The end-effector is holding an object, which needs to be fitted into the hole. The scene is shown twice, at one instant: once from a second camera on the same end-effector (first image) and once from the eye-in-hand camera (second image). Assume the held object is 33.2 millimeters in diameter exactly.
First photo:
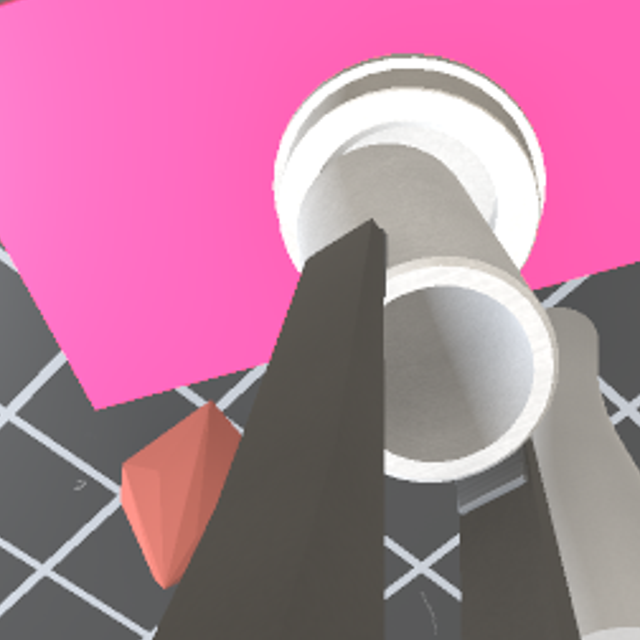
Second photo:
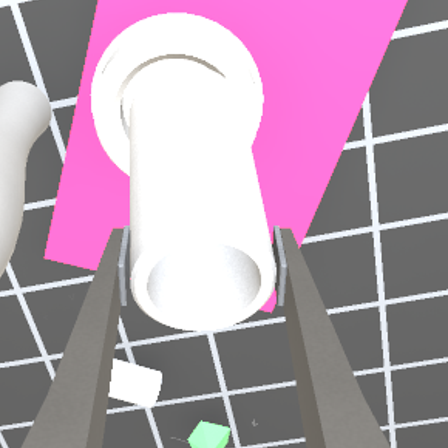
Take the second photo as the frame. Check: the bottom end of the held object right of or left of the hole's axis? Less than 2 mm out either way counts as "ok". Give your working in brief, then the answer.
Tip at [186, 117], hole at [176, 116]
Gap along the axis ≈ 9.0 mm
Pushed straight in, it lands at [186, 106]
Its miss has a component of 9.9 px right
Scale that way ≈ 3.3 px/mm
Offset = 9.9 / 3.3 = 3.0 mm
Answer: right

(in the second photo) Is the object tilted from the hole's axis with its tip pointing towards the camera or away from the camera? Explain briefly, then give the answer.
Tip at [186, 117]
50 mm back along its center line: [198, 230]
If it were straight, that would be at [184, 196]
The difference has a component of 35.0 px away from the camera
At about 3.69 px/mm, that's 35.0 / 3.69 = 9.5 mm
Its back end leans asin(9.5 / 50) = 11° that way, so its tip points towards the camera
Answer: towards

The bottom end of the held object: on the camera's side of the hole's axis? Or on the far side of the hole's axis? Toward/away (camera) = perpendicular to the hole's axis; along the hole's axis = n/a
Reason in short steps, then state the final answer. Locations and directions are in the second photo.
The second photo: tip at [186, 117], hole at [176, 116]
The first photo: tip at [385, 232], hole at [409, 215]
Let g be the gap along the axis, d the offset away from the second photo's camera, and s the offset to the right in the second photo
s ≈ 3.0 mm
In the second photo it looks 0.1 mm out along the axis: 0.36 g + 0.93 d - 0.02 s = 0.1
In the first photo it looks 3.1 mm out along the axis: 0.42 g - 0.47 d - 0.78 s = 3.1
Solving: g = 9.2 mm, d = -3.4 mm
Answer: camera's side

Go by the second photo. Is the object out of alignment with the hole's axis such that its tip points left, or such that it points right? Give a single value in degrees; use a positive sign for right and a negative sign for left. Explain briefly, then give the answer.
Tip at [186, 117]
50 mm back along its center line: [198, 230]
If it were straight, that would be at [184, 196]
The difference has a component of 15.6 px right
At about 4.18 px/mm, that's 15.6 / 4.18 = 3.7 mm
Its back end leans asin(3.7 / 50) = 4° that way, so its tip points left
Answer: -4

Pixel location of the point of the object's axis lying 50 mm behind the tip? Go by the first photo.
[421, 327]

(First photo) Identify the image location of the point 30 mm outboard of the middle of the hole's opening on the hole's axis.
[409, 290]

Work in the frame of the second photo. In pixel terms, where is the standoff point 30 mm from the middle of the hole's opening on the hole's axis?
[174, 157]

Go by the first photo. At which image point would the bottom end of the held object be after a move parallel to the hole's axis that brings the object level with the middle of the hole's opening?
[386, 211]

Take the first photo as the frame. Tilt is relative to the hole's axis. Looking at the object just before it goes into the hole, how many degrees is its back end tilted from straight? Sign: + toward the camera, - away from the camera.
+10°

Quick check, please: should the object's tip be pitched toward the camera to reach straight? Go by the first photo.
Yes

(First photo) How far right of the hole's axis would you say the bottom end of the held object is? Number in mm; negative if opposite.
-4.4
